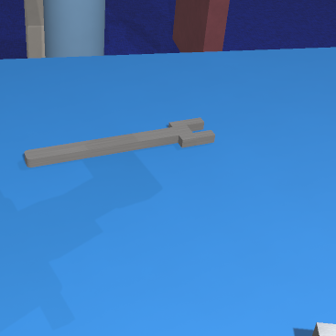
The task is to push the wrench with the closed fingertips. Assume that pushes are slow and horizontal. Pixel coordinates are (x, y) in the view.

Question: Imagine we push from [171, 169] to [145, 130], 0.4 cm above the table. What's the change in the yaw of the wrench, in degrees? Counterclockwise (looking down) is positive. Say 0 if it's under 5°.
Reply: 20
